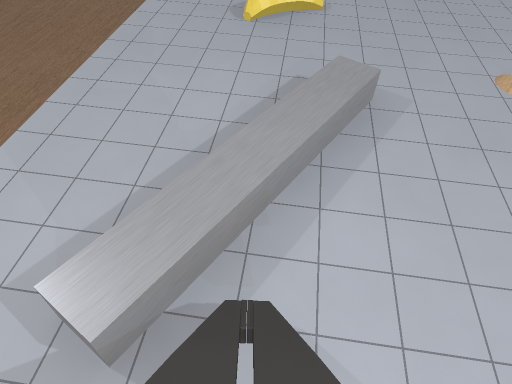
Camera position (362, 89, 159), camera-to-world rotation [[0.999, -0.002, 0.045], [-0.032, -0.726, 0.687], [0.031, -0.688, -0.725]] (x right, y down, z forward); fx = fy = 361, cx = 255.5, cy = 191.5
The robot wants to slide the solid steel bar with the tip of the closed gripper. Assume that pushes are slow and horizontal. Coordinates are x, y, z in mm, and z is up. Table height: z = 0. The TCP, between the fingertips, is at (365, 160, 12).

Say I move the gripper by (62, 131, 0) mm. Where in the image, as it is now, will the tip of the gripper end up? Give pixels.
(333, 125)

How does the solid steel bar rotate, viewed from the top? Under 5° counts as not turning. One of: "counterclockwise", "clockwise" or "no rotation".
no rotation
